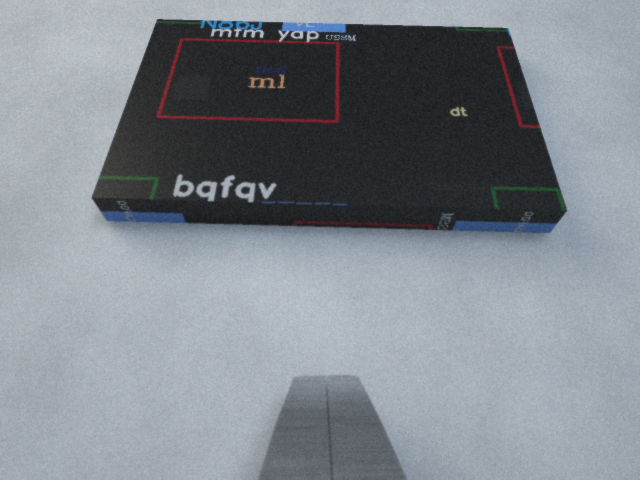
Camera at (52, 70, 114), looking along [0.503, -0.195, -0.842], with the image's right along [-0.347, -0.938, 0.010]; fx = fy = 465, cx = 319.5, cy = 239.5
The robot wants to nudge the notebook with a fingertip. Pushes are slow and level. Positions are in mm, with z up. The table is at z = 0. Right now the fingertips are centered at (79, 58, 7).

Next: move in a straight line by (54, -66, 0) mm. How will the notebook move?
It slides, and turns counterclockwise by about 20° (seen from above).
